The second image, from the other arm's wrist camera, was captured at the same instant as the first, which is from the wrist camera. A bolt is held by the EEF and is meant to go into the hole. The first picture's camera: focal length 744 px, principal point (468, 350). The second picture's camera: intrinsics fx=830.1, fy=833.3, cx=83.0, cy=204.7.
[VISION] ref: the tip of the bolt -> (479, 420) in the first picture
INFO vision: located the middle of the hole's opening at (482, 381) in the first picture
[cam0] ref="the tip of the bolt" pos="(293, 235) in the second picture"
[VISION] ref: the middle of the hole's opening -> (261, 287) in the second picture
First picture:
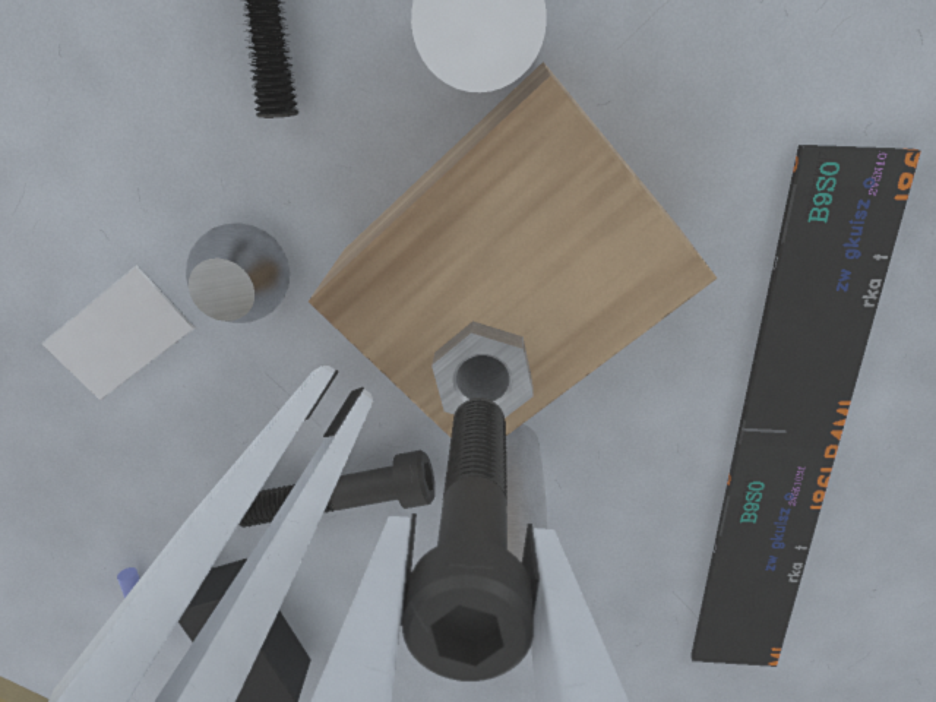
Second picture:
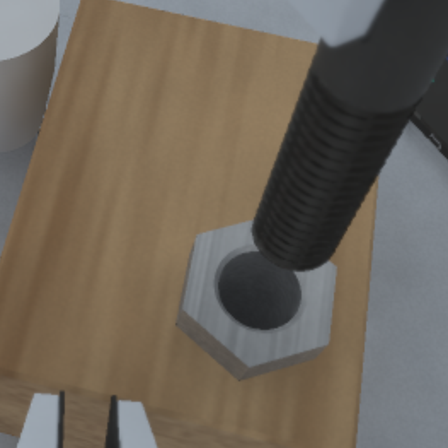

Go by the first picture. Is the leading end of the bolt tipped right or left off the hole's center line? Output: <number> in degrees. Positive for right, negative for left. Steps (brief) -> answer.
Leading end at (479, 420)
50 mm back along its center line: (471, 555)
If it were straight, that would be at (467, 574)
The difference has a component of 3.4 px right
At about 6.12 px/mm, that's 3.4 / 6.12 = 0.6 mm
Its back end leans asin(0.6 / 50) = 1° that way, so its leading end points left
Answer: -1
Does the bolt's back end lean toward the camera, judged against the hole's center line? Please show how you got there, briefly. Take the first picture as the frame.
Leading end at (479, 420)
50 mm back along its center line: (471, 555)
If it were straight, that would be at (467, 574)
The difference has a component of 18.7 px toward the camera
At about 4.8 px/mm, that's 18.7 / 4.8 = 3.9 mm
Its back end leans asin(3.9 / 50) = 4° that way, so its leading end points away from the camera
Answer: Yes
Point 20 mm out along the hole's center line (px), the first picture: (479, 421)
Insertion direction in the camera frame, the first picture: [0.06, -0.42, 0.91]
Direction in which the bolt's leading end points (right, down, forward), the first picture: [0.04, -0.35, 0.94]
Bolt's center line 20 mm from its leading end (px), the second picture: (332, 151)
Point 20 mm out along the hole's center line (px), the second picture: (294, 233)
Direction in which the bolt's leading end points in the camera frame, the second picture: [-0.01, 0.52, 0.85]
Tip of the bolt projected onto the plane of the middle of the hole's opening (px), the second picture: (260, 287)
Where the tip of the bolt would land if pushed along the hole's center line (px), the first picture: (482, 381)
